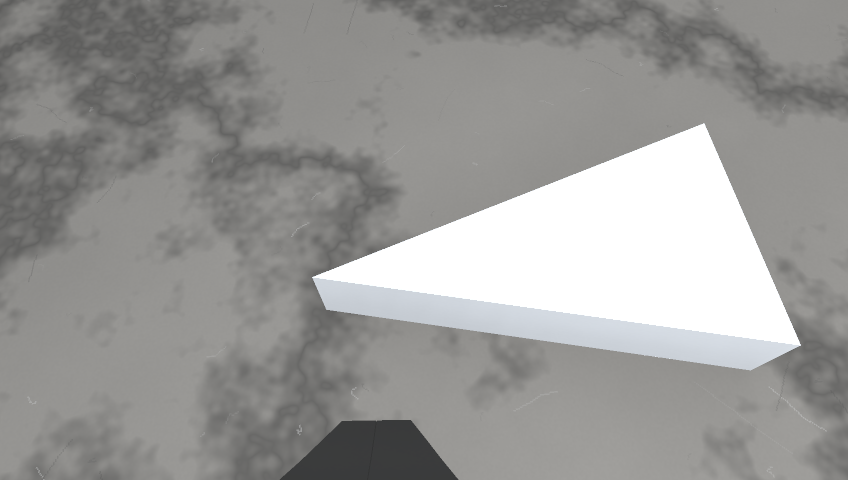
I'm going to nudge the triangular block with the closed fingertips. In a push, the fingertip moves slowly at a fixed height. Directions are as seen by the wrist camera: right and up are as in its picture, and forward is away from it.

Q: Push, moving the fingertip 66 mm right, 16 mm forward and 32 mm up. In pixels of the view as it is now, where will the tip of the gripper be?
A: (649, 283)

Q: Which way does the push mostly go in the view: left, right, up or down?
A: right

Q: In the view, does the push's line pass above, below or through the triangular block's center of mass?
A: Below it

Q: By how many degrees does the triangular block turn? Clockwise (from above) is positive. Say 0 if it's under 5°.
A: -12

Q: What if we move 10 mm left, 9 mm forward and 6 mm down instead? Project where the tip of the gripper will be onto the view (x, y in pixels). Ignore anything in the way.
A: (336, 448)

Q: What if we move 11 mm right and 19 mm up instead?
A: (425, 346)
